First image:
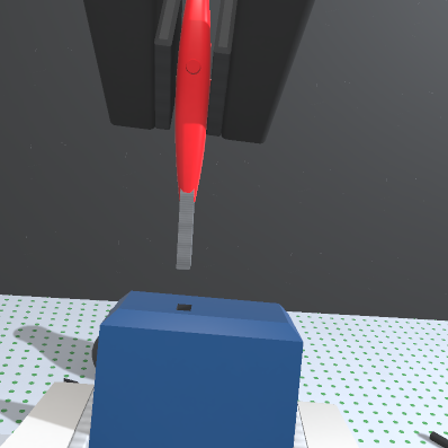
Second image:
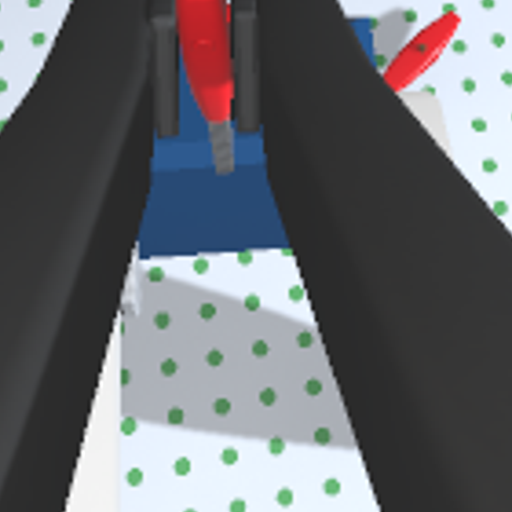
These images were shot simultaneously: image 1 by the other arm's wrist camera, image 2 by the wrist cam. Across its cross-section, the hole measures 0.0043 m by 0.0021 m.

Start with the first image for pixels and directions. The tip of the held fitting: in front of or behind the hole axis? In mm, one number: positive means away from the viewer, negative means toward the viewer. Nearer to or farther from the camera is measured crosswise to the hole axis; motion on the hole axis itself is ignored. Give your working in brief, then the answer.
The first image: tip at [183, 267], hole at [184, 307]
The second image: tip at [224, 155], hole at [225, 102]
Let g be the gap along the axis, d the offset away from the first image's camera, and s the offset to the right in the first image
s ≈ -0.5 mm
In the first image it looks 4.9 mm out along the axis: 0.98 g + 0.2 d = 4.9
In the second image it looks -5.0 mm out along the axis: 0.52 g + 0.85 d + 0.01 s = -5.0
Solving: g = 7.1 mm, d = -10.2 mm
Final answer: -10.2
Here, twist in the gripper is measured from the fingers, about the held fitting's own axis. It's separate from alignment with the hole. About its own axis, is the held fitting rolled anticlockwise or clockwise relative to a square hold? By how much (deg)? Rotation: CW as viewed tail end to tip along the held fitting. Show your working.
Across its tip, its midline runs from [177, 267] to [190, 267]
Square in the fingers, that would run from [177, 267] to [190, 267]
So it's rolled about 0°
Final answer: 0°
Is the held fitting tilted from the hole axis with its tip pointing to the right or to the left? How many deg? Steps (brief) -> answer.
Tip at [183, 267]
30 mm back along its center line: [196, 28]
If it were straight, that would be at [206, 28]
The difference has a component of 9.5 px to the left
At about 8.01 px/mm, that's 9.5 / 8.01 = 1.2 mm
Its tail end leans asin(1.2 / 30) = 2° that way, so its tip points to the right
Final answer: right, 2°
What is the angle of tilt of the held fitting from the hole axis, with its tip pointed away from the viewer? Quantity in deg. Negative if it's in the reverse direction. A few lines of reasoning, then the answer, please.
If it were straight, the held fitting would be seen about 82° from end-on
It's seen about 82° from end-on
Its tail end leans 82 - 82 = 0°
Final answer: 0
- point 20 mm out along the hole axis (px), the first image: [197, 166]
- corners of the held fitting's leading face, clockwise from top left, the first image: [178, 265], [191, 265], [189, 270], [176, 269]
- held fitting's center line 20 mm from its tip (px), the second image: [206, 38]
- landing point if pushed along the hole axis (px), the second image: [227, 191]
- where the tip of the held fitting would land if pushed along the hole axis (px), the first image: [178, 323]
